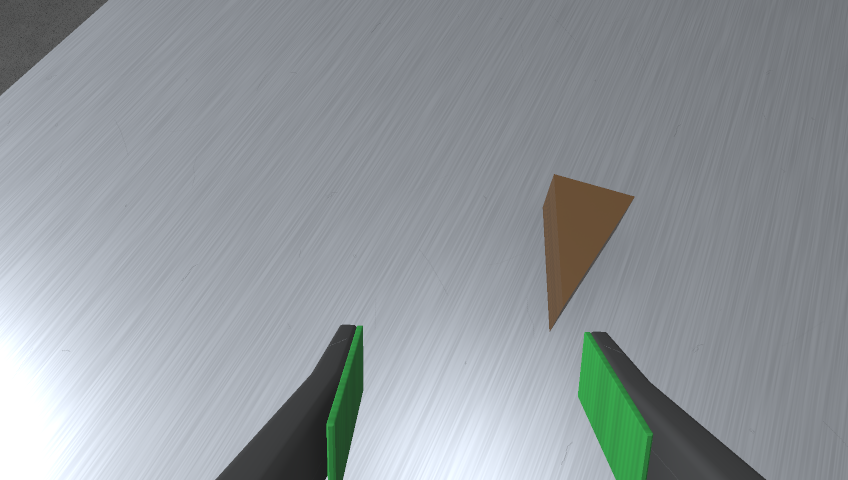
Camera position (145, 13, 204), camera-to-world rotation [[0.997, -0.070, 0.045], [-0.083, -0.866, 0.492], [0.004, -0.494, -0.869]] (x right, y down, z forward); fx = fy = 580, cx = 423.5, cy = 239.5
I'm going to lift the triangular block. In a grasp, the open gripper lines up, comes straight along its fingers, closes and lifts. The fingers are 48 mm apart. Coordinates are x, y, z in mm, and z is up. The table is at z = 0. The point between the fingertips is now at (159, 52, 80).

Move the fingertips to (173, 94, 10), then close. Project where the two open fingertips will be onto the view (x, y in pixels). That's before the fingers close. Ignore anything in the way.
(412, 304) and (545, 307)

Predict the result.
A finger hits the triangular block on the way in.
